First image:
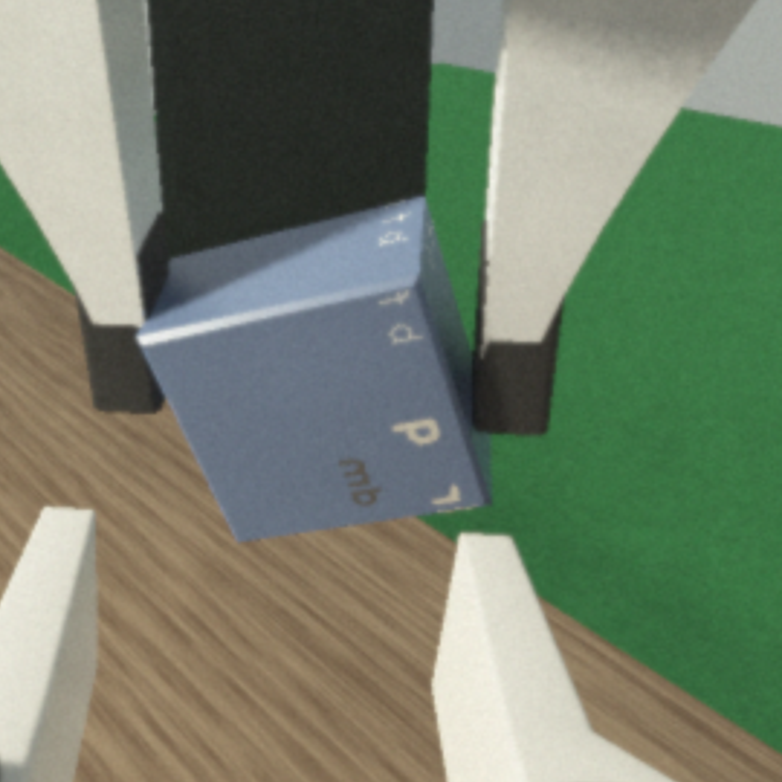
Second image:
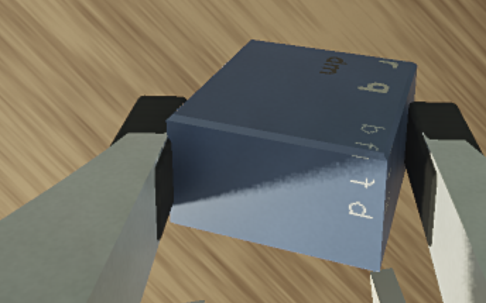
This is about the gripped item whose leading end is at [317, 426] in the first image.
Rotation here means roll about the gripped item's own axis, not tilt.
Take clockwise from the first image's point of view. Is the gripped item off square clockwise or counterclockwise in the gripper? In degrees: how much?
17° counterclockwise
